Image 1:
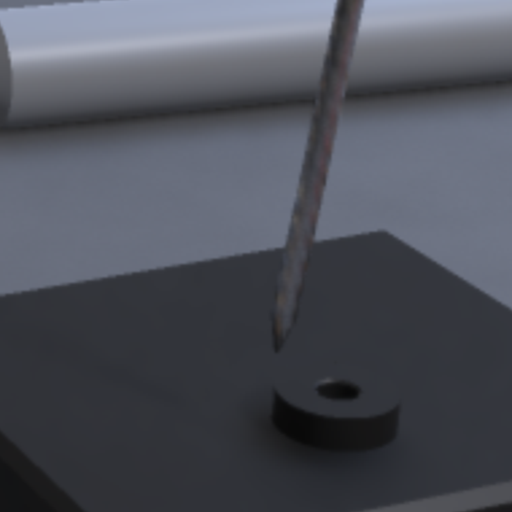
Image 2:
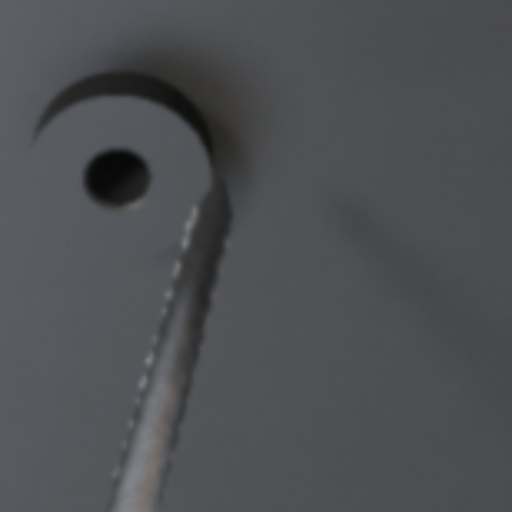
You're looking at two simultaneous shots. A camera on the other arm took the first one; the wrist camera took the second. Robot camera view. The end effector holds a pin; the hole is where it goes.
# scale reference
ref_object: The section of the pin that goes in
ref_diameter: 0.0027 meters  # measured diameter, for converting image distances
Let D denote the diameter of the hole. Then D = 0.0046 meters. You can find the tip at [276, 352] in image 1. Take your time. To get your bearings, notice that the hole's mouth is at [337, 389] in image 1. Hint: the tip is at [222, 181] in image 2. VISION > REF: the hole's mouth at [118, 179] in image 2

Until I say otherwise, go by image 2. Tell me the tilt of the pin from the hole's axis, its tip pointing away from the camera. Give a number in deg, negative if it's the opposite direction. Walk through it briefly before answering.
If it were straight, the pin would be seen about 29° from end-on
It's seen about 35° from end-on
Its back end leans 35 - 29 = 6° away from the camera, so its tip points towards the camera
Answer: -6
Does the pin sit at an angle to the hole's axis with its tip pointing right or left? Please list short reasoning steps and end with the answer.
Tip at [222, 181]
20 mm back along its center line: [167, 382]
If it were straight, that would be at [216, 355]
The difference has a component of 45.9 px left
At about 17.8 px/mm, that's 45.9 / 17.8 = 2.6 mm
Its back end leans asin(2.6 / 20) = 7° that way, so its tip points right
Answer: right
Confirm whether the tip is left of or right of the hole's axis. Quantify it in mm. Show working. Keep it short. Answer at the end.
Tip at [222, 181], hole at [118, 179]
Gap along the axis ≈ 6.0 mm
Pushed straight in, it lands at [223, 140]
Its miss has a component of 100.7 px right
Scale that way ≈ 14.01 px/mm
Offset = 100.7 / 14.01 = 7.2 mm
Answer: right, 7.2 mm
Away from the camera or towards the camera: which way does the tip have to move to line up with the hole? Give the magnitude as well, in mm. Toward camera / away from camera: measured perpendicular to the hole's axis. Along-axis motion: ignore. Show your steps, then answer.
Image 2: tip at [222, 181], hole at [118, 179]
Image 1: tip at [276, 352], hole at [337, 389]
Let g be the gap along the axis, d the offset away from image 2's camera, and s the offset to the right in image 2
s ≈ 7.2 mm
In image 2 it looks -0.9 mm out along the axis: 0.48 g + 0.87 d - 0.06 s = -0.9
In image 1 it looks 3.2 mm out along the axis: 0.9 g + 0.44 d - 0.06 s = 3.2
Solving: g = 5.9 mm, d = -3.8 mm
Answer: away, 3.8 mm
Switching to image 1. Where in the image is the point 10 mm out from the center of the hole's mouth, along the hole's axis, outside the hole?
[344, 307]
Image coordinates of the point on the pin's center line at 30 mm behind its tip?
[332, 86]
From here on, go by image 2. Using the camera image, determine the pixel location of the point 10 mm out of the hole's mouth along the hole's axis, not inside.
[107, 253]
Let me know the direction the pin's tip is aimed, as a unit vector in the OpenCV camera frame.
[0.12, -0.43, 0.90]
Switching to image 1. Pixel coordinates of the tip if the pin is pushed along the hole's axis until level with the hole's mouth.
[272, 402]
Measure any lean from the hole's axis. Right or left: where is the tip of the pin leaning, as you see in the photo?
left
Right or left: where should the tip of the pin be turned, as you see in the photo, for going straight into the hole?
right
